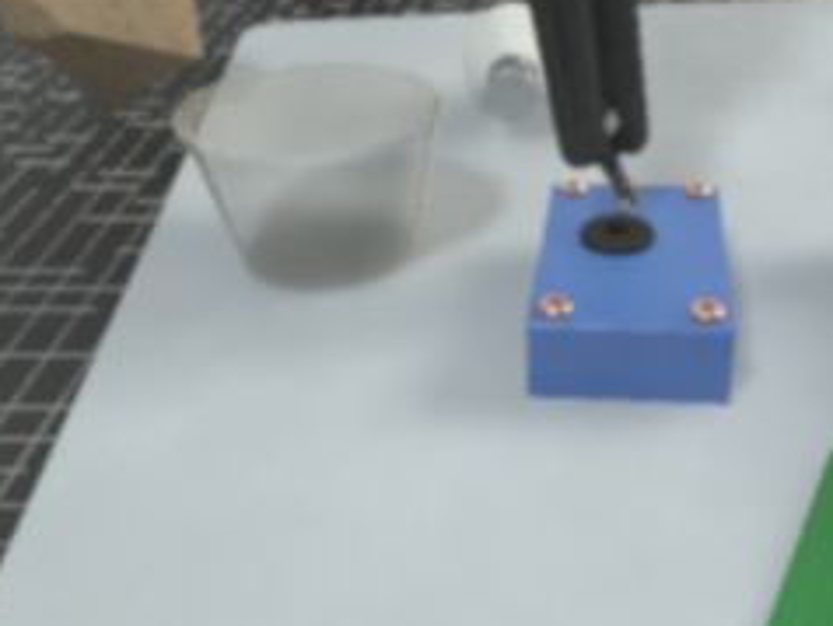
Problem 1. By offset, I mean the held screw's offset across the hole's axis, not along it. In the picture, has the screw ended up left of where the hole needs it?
No

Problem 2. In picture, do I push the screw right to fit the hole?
No

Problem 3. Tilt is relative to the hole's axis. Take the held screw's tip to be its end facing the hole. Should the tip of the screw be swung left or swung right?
It should be swung left.

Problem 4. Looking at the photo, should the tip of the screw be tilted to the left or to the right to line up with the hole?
To the left.

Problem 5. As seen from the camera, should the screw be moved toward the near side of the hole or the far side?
near

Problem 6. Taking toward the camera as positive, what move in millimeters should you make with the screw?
9.0 mm
